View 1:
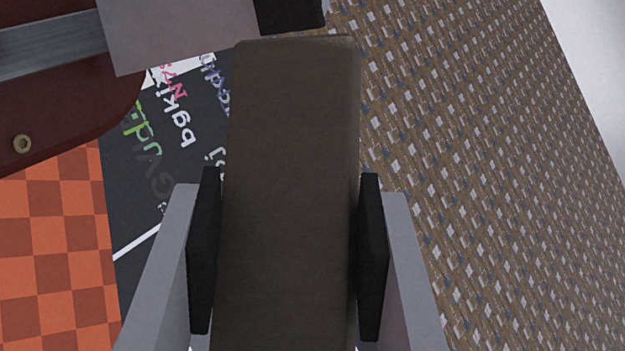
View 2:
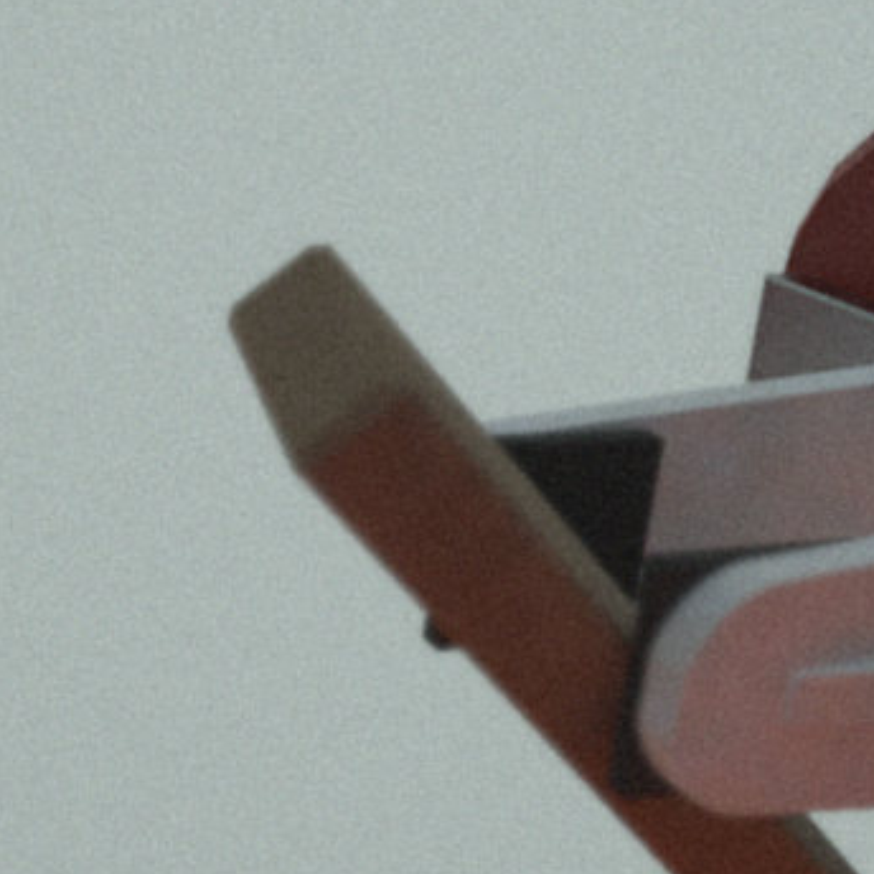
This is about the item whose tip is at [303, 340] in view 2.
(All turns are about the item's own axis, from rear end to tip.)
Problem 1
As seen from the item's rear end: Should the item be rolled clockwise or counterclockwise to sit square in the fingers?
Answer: clockwise
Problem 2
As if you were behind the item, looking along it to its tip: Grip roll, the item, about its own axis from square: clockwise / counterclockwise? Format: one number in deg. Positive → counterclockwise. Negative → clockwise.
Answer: 16
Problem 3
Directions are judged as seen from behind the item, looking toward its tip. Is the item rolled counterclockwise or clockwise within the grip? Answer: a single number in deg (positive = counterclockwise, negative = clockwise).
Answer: 16
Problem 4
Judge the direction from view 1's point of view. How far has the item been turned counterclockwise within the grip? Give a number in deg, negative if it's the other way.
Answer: 16
